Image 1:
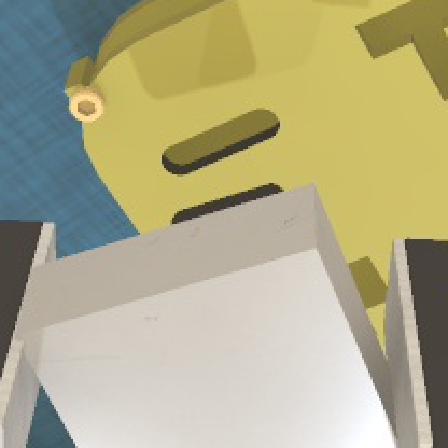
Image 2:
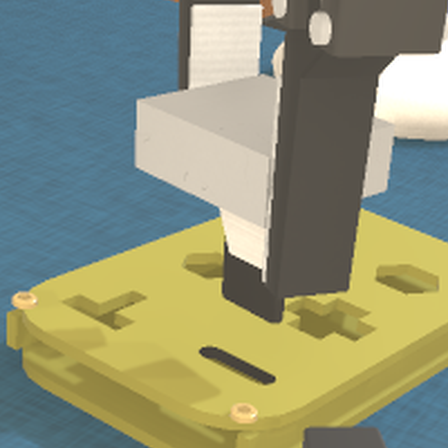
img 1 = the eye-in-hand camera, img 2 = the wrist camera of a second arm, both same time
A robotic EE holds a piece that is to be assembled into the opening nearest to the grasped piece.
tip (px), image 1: (228, 205)
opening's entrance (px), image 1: (219, 142)
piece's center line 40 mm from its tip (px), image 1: (216, 396)
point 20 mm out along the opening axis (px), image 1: (211, 223)
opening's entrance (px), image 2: (236, 365)
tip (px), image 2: (251, 308)
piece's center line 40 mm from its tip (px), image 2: (265, 117)
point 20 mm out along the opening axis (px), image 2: (247, 278)
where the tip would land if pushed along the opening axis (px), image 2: (245, 359)
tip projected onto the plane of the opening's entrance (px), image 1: (232, 157)

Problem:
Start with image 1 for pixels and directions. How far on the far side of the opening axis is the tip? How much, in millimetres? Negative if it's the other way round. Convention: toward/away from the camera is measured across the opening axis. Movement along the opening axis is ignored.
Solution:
2.5

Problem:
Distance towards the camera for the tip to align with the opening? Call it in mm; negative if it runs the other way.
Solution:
2.5

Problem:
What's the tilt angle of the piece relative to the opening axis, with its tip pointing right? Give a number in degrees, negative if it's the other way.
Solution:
-1

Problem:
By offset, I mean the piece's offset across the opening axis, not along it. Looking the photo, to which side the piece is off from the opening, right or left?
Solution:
Right

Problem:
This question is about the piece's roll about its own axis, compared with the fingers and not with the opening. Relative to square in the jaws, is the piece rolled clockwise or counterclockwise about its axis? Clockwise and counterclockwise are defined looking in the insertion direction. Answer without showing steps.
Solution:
counterclockwise

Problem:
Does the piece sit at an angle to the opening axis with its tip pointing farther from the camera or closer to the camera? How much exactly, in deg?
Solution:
farther, 3 deg

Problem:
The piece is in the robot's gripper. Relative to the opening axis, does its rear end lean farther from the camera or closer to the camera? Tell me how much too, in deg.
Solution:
closer, 3 deg

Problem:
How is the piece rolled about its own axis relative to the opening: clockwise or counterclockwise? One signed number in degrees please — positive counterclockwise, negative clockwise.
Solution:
-8

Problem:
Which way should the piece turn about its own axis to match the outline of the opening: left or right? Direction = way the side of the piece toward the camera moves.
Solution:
left

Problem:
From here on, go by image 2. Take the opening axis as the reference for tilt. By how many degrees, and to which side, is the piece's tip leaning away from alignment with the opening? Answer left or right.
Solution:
3 degrees, right
